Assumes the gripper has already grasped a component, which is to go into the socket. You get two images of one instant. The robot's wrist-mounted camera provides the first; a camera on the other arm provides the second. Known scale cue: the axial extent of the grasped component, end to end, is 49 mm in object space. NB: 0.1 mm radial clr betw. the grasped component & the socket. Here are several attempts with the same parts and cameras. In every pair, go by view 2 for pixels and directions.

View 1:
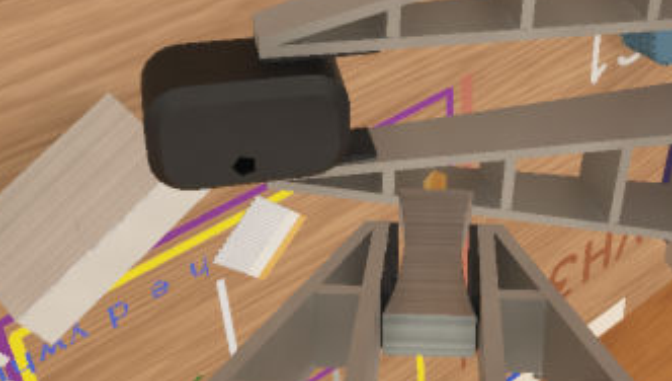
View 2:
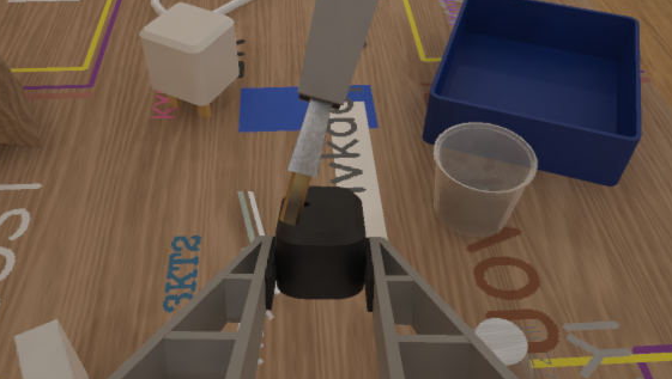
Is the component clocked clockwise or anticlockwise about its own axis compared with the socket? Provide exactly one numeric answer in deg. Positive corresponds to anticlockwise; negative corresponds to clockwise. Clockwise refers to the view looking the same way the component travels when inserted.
0.0

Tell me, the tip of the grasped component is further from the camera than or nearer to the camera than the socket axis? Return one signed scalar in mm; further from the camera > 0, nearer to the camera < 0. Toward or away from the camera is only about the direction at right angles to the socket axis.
-31

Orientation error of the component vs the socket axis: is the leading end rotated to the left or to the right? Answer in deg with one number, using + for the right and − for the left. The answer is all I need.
-15.2

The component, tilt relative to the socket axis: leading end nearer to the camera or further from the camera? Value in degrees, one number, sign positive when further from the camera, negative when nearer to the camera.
-16.0

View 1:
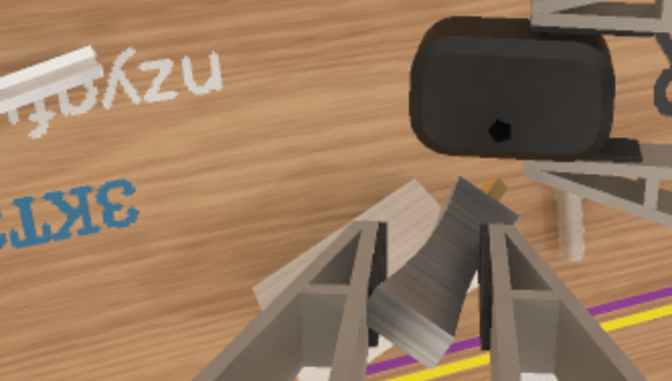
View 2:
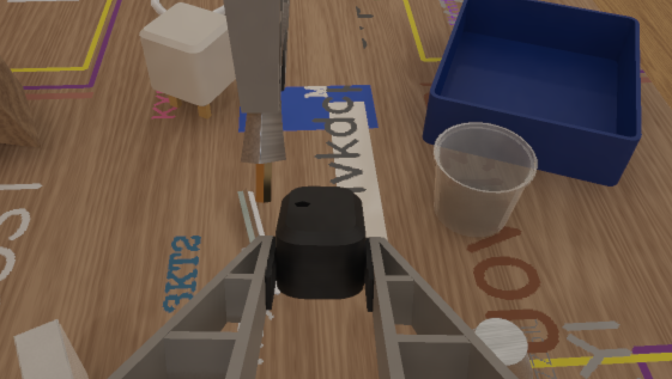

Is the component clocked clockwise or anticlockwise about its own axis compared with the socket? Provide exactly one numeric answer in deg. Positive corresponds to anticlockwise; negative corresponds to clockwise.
-28.4

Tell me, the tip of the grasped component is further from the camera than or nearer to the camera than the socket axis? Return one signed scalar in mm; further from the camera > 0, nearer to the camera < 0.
1

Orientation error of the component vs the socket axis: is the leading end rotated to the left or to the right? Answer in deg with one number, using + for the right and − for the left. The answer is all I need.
-1.8

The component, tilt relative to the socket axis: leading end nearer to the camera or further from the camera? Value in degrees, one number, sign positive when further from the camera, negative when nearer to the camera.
-11.2

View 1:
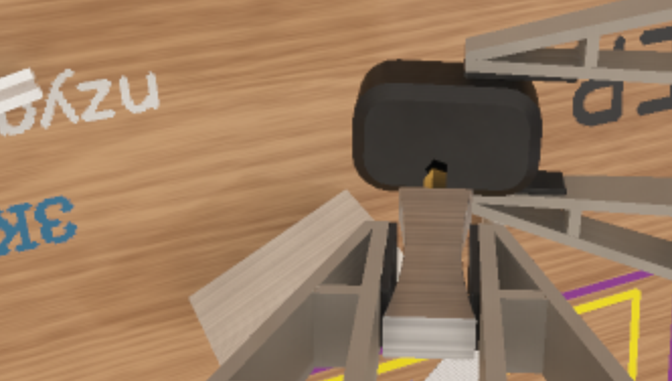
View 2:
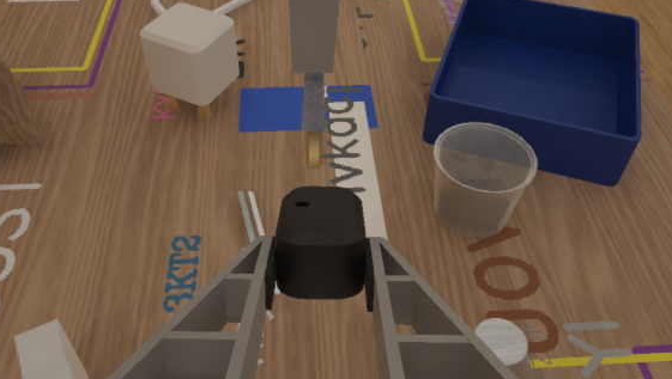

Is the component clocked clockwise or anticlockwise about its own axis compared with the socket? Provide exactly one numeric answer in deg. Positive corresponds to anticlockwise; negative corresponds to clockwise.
1.4

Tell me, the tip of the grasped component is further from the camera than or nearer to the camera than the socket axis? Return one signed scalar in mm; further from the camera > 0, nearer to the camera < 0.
0

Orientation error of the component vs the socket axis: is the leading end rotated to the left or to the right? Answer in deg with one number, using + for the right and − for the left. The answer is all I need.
0.0

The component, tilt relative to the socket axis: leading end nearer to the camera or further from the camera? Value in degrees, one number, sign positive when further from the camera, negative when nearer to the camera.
0.0

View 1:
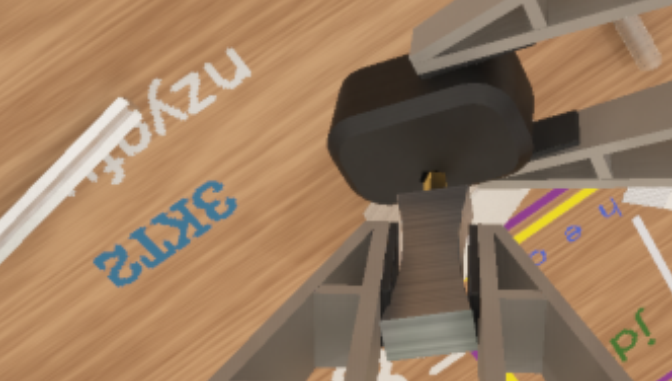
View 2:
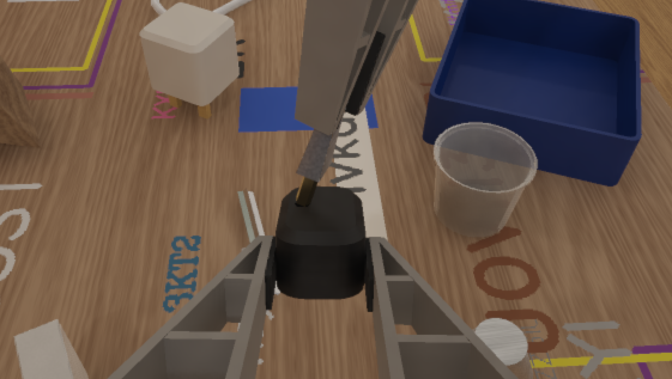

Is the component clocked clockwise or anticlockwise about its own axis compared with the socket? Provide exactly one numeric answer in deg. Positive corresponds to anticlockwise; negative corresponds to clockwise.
-13.5

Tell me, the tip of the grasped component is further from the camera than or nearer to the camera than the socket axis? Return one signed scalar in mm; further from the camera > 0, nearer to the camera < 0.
-1

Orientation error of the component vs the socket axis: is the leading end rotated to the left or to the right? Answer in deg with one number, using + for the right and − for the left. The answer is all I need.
-15.7

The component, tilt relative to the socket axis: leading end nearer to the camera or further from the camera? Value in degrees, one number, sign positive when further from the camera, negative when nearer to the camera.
11.5

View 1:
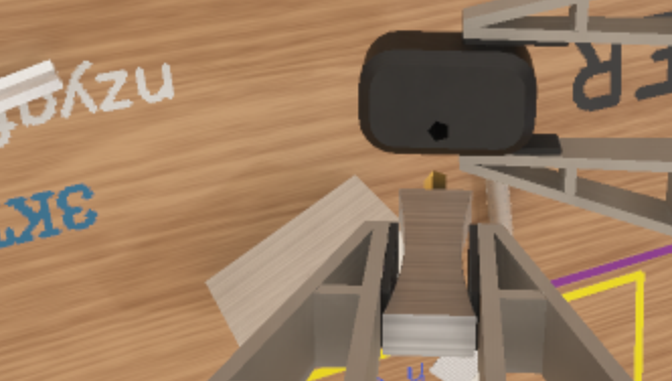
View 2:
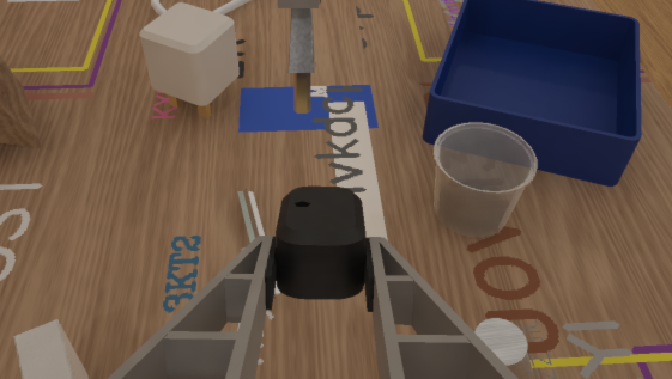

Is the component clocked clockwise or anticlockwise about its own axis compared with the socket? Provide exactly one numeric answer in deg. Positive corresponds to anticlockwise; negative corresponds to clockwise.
0.0

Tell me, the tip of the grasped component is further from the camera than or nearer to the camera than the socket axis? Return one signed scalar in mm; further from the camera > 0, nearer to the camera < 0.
0

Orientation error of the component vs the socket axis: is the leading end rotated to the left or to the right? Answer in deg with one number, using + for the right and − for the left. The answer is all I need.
0.0

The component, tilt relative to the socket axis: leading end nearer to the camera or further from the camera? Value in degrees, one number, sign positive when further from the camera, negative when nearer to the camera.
0.0

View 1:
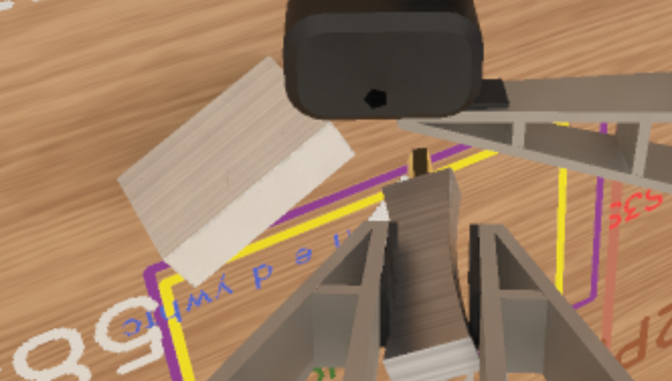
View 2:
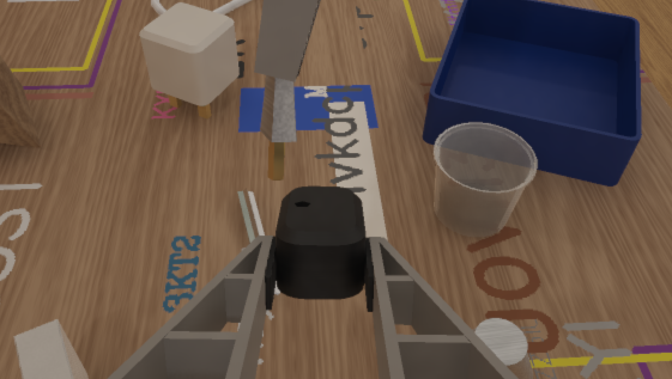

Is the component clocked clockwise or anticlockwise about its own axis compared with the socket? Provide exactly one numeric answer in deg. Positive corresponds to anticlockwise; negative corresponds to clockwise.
18.8

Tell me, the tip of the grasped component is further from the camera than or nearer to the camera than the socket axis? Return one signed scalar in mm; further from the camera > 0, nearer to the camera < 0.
-6

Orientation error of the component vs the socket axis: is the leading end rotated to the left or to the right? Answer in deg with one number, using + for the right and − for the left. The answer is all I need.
-2.5

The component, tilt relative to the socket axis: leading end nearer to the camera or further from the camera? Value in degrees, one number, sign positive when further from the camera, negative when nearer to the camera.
-1.8
